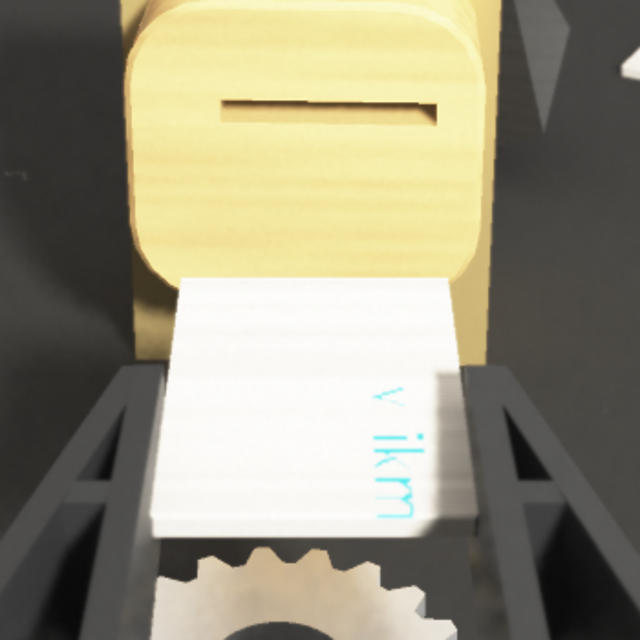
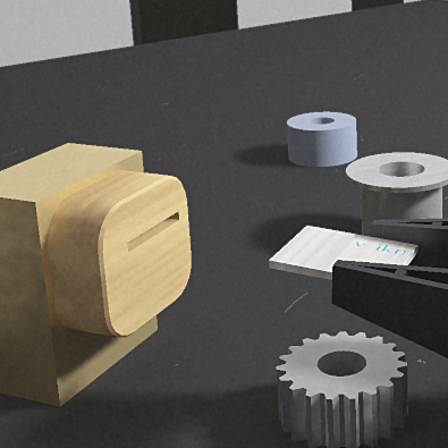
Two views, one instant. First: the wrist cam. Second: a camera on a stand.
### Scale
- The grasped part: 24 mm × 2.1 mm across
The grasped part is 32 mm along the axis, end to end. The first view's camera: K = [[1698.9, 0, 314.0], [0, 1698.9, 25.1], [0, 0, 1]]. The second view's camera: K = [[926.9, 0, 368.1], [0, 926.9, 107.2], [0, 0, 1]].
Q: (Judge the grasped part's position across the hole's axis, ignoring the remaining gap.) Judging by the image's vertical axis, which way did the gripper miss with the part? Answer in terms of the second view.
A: Up

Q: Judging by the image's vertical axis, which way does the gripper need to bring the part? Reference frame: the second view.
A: Down

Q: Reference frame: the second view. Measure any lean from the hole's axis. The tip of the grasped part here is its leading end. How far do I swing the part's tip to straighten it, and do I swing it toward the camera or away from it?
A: 4°, away from the camera

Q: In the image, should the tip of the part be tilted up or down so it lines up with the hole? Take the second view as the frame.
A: down

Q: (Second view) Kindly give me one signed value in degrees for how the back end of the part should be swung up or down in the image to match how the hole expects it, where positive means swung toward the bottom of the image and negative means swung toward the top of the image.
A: -2°

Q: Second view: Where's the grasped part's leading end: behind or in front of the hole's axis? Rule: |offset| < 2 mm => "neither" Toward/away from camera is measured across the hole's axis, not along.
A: neither
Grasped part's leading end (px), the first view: (314, 286)
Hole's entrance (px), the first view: (328, 112)
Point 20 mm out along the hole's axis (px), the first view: (322, 191)
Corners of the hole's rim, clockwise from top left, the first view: (219, 99), (437, 103), (436, 125), (220, 122)
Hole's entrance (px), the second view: (154, 230)
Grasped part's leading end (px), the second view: (288, 245)
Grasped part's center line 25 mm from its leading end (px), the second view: (378, 262)
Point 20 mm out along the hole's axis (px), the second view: (216, 239)
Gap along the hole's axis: 42 mm
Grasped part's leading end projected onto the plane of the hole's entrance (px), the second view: (154, 226)
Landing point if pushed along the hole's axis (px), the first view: (328, 102)

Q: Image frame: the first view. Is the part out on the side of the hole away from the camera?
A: No

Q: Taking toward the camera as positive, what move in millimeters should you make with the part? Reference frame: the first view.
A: -1 mm

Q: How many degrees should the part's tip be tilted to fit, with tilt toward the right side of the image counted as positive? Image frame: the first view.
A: 2°

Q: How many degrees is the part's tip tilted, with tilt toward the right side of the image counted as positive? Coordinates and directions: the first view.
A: -2°
